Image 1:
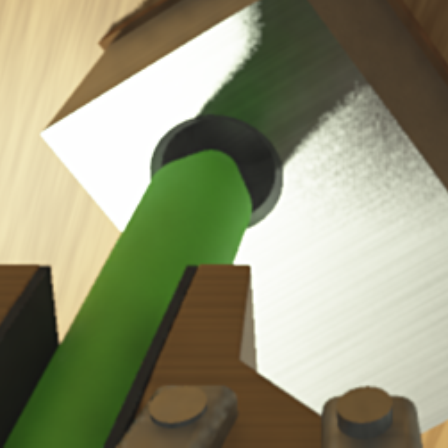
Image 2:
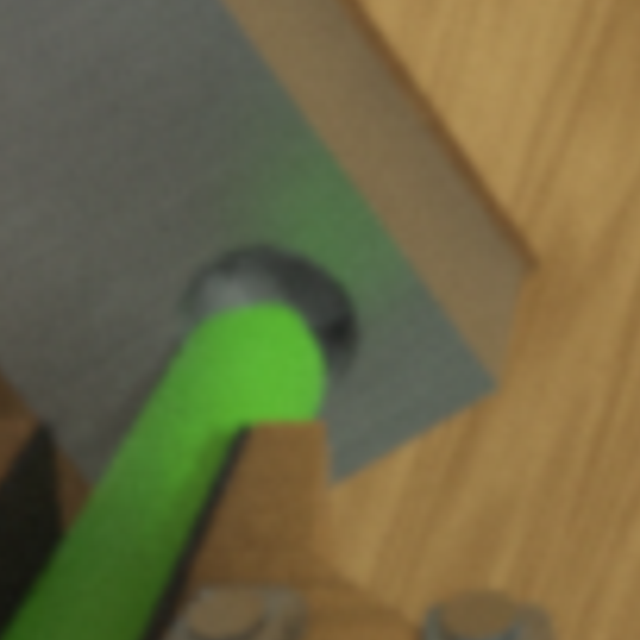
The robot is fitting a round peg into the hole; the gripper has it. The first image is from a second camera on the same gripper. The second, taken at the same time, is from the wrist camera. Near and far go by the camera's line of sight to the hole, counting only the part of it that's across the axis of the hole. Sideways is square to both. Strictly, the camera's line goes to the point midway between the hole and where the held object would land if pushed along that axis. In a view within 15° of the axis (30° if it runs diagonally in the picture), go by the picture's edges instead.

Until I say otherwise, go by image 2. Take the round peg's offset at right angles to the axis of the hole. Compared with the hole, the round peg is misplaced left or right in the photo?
Right

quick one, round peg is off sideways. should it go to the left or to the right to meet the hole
to the left

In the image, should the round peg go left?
Yes
